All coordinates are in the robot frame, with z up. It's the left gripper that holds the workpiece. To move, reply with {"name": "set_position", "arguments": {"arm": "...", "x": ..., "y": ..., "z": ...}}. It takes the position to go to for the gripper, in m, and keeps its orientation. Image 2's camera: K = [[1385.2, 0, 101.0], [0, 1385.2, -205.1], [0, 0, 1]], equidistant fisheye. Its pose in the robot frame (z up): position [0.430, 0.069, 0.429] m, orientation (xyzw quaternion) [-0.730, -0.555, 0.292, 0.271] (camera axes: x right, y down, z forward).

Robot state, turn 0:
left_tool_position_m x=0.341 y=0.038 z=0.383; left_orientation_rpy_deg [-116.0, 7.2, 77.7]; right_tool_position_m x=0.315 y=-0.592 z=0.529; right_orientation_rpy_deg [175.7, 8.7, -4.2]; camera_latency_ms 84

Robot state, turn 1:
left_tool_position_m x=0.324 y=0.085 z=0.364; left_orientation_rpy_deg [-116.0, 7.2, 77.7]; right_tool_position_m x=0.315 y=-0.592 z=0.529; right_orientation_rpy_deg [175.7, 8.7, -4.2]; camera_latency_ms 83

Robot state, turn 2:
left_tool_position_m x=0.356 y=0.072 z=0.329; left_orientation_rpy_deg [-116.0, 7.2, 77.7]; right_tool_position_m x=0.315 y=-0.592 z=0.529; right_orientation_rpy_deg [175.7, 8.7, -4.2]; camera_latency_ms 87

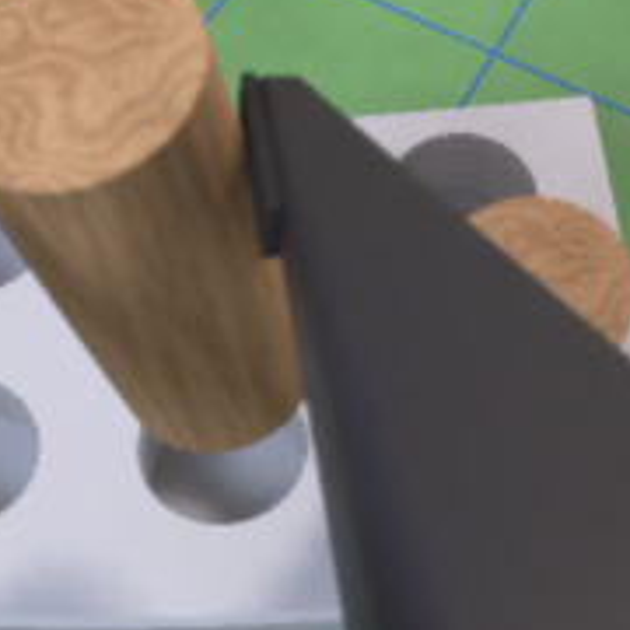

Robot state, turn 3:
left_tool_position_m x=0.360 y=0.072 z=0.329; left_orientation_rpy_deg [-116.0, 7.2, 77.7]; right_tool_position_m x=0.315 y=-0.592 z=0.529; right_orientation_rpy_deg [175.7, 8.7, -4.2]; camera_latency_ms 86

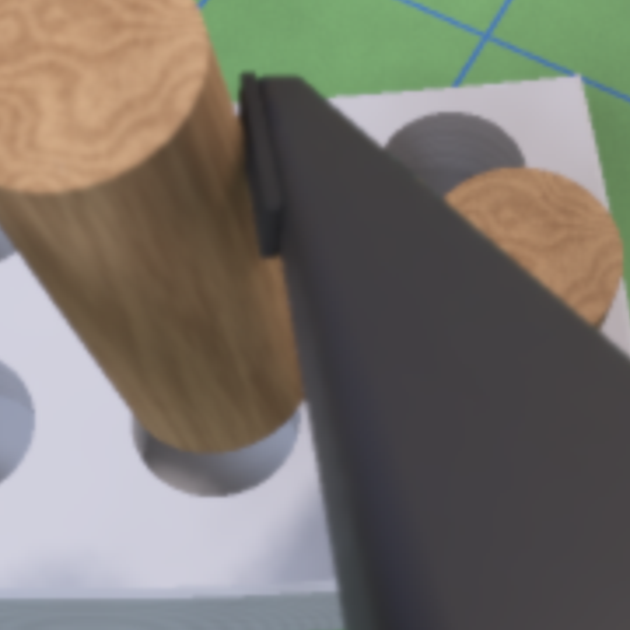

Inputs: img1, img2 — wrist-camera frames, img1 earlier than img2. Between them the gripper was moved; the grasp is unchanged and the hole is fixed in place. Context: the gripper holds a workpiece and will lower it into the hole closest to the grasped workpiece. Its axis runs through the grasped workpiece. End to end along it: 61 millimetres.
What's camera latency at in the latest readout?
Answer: 86 ms
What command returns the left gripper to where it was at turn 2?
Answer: {"name": "set_position", "arguments": {"arm": "left", "x": 0.356, "y": 0.072, "z": 0.329}}
